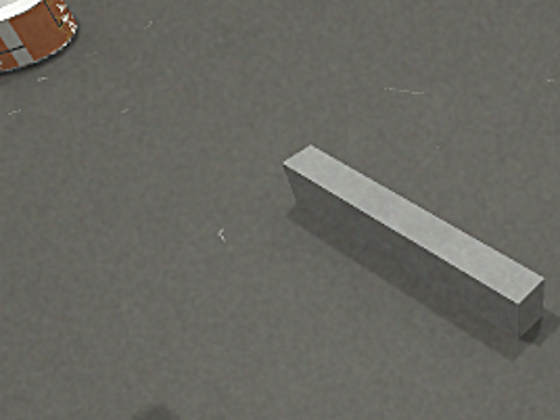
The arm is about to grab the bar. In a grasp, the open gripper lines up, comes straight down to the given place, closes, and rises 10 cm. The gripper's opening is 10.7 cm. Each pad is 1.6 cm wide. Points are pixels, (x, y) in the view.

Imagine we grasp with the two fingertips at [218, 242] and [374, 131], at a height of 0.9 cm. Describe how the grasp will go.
It's held firmly, and lifts cleanly.
